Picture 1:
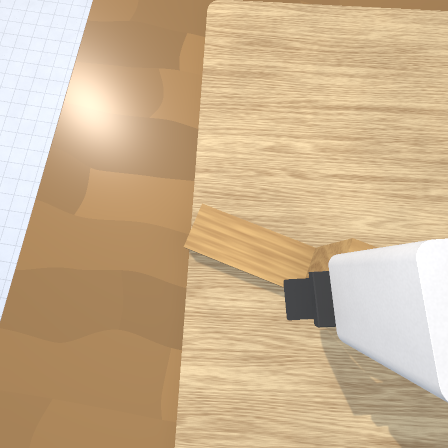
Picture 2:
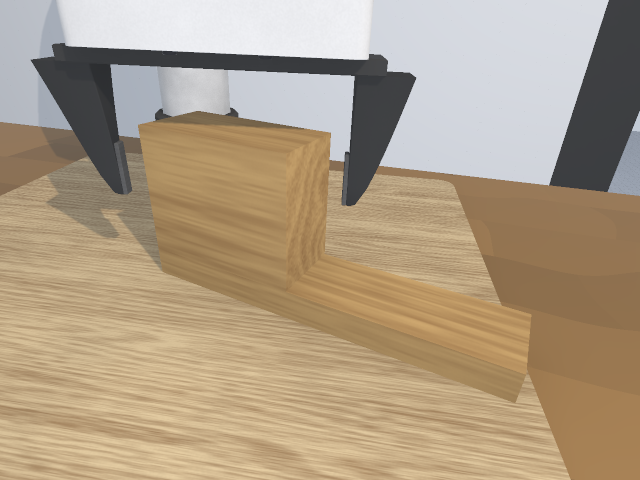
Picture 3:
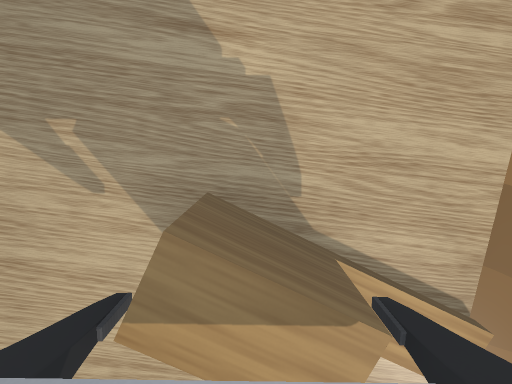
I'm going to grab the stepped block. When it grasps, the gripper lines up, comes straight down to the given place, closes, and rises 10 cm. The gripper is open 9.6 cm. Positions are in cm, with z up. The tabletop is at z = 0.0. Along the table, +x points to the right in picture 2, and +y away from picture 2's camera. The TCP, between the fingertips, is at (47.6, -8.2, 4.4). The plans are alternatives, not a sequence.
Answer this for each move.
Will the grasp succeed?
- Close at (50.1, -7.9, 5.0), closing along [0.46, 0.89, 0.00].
Yes
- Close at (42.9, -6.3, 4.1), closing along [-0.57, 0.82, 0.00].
No
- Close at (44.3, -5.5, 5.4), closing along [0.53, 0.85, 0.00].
No
